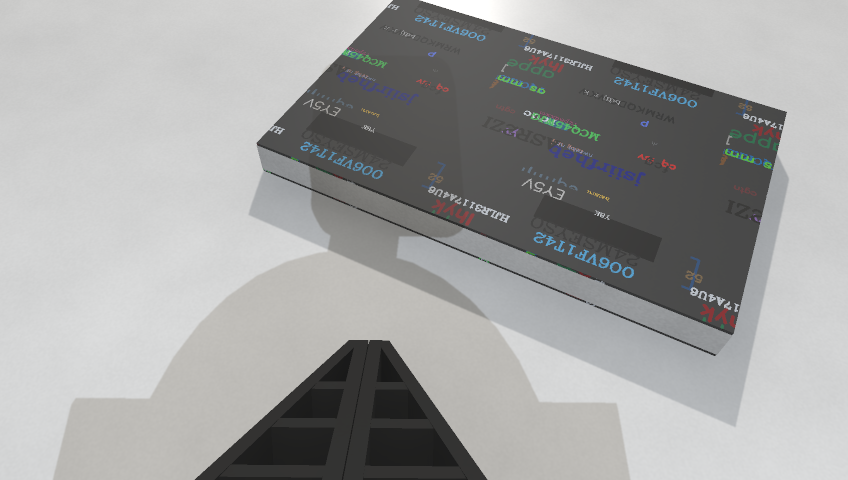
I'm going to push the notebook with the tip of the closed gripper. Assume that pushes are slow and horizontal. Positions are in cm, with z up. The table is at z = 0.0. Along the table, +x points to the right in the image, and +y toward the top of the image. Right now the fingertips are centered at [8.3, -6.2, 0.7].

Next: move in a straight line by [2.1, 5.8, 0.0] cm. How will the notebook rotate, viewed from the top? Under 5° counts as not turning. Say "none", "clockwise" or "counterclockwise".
clockwise
